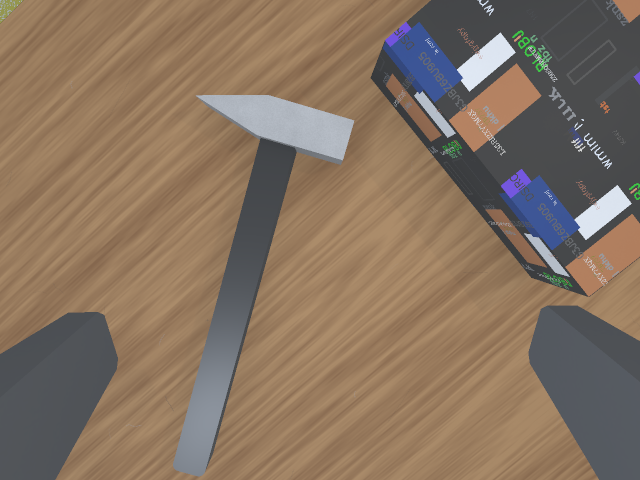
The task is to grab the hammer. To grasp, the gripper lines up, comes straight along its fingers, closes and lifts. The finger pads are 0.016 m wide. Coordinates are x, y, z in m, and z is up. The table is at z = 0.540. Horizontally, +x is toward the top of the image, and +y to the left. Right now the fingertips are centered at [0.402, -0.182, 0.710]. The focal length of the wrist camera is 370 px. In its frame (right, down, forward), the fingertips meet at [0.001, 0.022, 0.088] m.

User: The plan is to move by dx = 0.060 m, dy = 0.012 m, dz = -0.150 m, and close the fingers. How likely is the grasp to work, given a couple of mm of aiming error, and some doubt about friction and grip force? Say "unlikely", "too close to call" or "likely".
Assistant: too close to call

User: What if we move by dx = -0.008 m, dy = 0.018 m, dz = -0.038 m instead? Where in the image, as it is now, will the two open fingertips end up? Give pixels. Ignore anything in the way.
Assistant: [124, 319] and [417, 315]

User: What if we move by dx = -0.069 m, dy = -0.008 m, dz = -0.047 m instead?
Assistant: [211, 471] and [475, 468]

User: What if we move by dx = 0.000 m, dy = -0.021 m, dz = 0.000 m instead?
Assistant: [200, 337] and [624, 331]
